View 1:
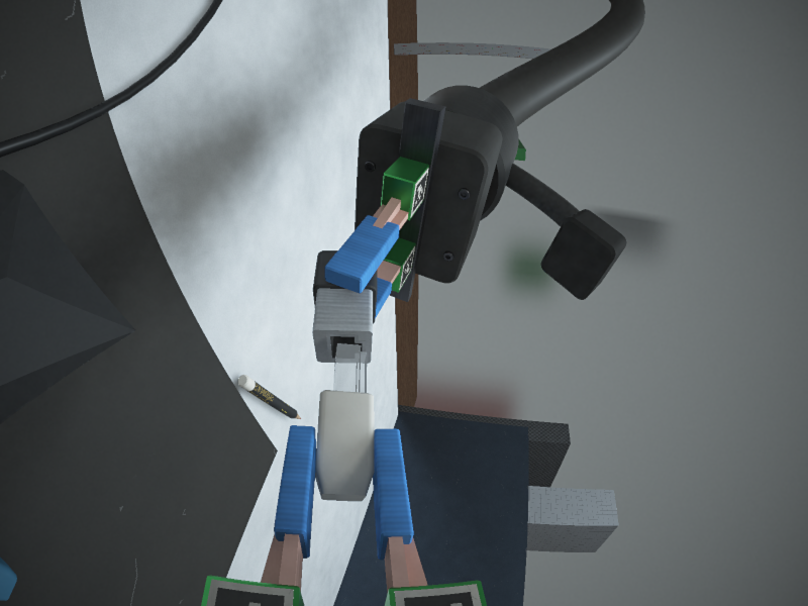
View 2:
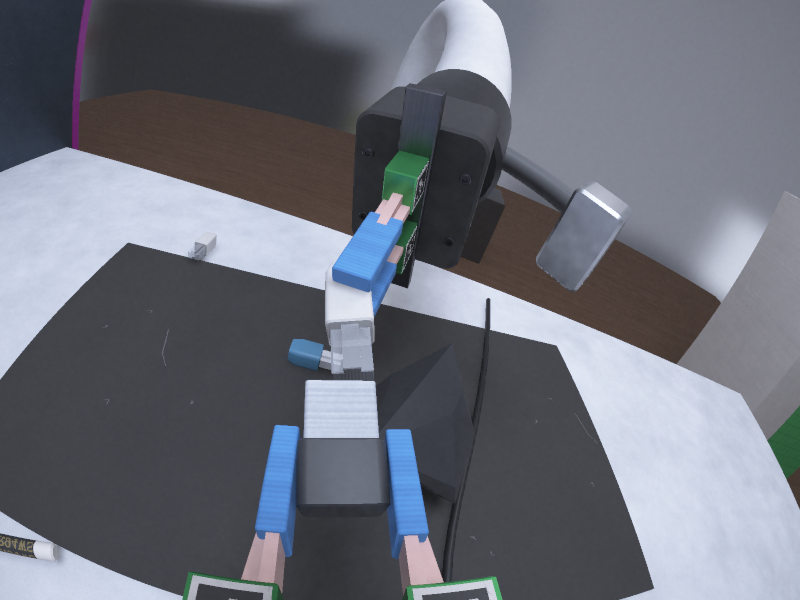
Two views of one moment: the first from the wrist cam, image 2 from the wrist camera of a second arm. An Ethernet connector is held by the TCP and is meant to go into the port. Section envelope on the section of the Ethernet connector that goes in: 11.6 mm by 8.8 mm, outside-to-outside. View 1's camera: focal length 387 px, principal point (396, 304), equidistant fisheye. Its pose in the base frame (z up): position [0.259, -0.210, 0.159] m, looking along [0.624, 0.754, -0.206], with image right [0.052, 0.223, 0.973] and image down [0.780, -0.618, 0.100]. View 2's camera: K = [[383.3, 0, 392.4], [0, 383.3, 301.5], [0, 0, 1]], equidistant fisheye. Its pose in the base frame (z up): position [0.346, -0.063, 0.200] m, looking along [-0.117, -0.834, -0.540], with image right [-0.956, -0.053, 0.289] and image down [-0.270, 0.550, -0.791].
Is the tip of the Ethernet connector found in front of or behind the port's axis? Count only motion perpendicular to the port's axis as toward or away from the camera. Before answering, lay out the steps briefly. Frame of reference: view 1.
View 1: leading end at (347, 354), port at (343, 347)
View 2: leading end at (353, 378), port at (339, 395)
Let g be the gap along the axis, d the offset away from view 1's camera, and s the offset to the right in view 1
s ≈ 1.4 mm
In view 1 it looks 1.8 mm out along the axis: 0.84 g + 0.54 d = 1.8
In view 2 it looks 3.8 mm across the axis (right is positive): -1.0 d - 0.02 s = 3.8
Solving: g = 4.6 mm, d = -3.8 mm
Final answer: in front
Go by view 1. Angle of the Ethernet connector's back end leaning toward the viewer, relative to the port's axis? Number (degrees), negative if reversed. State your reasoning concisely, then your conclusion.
If it were straight, the Ethernet connector would be seen about 58° from end-on
It's seen about 60° from end-on
Its back end leans 60 - 58 = 2° away from the viewer, so its leading end points toward the viewer
Final answer: -2
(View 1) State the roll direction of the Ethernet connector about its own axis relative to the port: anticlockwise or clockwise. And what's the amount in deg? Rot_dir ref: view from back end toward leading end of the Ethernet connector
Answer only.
6 degrees clockwise
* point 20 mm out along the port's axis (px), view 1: (340, 407)
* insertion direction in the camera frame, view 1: [-0.04, -0.77, 0.63]
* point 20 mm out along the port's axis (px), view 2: (339, 335)
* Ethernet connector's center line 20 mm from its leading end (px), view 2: (350, 320)
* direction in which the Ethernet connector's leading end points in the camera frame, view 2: [0.11, 0.77, -0.63]
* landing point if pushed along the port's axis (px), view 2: (353, 393)
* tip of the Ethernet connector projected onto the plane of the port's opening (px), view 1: (347, 341)
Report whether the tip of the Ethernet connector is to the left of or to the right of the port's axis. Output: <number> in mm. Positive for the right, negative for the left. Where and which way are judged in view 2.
3.9
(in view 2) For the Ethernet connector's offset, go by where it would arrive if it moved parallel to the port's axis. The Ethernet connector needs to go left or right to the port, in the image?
Left
